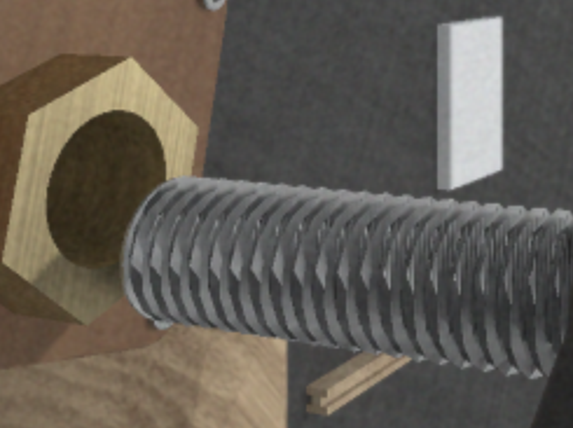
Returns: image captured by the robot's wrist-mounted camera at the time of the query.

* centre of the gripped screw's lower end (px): (169, 246)
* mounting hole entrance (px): (109, 188)
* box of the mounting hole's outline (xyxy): [46, 110, 166, 268]
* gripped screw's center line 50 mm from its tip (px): (487, 285)
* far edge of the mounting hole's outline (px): (163, 195)
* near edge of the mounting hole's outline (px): (49, 179)
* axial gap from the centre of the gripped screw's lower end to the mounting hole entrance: 3 mm
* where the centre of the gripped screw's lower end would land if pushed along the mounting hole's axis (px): (152, 244)
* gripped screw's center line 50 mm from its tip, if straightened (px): (484, 286)
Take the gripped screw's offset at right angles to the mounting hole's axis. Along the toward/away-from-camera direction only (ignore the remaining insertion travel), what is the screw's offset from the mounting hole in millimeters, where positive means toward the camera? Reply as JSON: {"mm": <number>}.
{"mm": -10}
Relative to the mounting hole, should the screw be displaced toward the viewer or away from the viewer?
Toward the viewer
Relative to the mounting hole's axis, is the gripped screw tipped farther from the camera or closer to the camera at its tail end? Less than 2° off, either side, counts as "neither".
neither
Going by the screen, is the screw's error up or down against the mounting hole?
The error is down on the screen.
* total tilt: 1°
